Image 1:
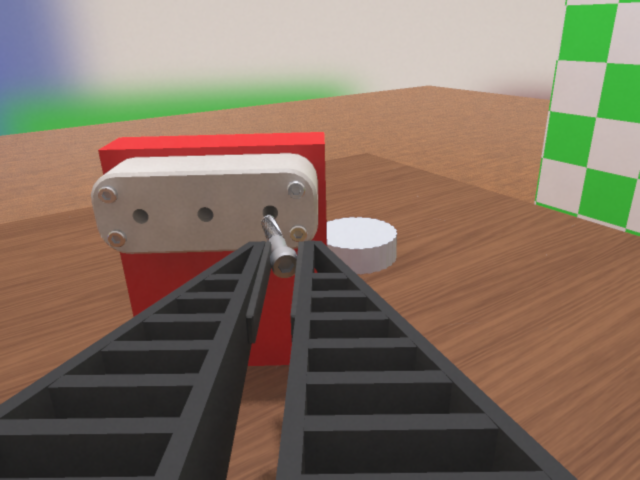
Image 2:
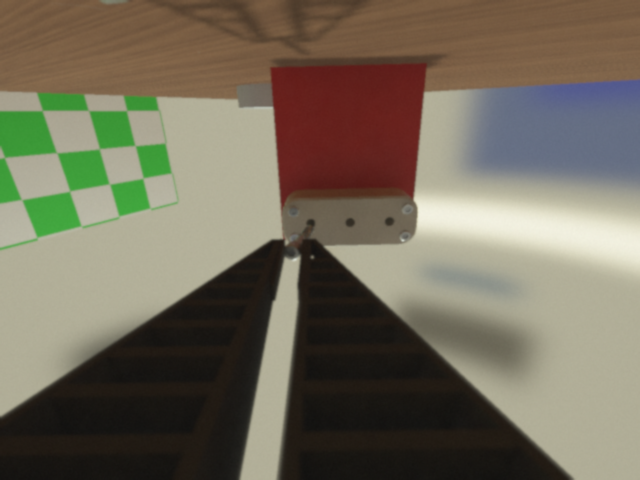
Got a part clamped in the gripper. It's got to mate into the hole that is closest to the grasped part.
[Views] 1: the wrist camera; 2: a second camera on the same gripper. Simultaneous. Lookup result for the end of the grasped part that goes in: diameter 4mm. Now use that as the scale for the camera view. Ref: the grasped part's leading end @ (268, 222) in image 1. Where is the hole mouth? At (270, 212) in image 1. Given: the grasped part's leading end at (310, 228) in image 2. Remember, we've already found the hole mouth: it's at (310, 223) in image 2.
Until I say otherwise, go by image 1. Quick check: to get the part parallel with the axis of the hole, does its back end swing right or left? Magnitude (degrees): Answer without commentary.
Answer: 13.2° left
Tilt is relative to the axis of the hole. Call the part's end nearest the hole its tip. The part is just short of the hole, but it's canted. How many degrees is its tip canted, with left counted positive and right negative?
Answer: +13.2°
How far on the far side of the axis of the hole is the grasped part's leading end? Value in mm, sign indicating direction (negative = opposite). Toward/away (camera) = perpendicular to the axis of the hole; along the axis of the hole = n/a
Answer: -0.1
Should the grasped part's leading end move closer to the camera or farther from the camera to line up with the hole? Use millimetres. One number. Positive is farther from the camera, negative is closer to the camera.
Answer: 0.1
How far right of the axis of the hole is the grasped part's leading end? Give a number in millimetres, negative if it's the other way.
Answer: 0.1
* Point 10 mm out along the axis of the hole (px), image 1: (266, 226)
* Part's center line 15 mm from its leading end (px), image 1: (277, 245)
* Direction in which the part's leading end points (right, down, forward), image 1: [-0.25, -0.40, 0.88]
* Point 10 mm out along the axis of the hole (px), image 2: (310, 231)
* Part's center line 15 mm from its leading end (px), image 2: (299, 241)
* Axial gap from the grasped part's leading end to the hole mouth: 7.1 mm
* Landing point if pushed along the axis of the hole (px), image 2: (310, 223)
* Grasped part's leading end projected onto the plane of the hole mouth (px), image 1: (270, 212)
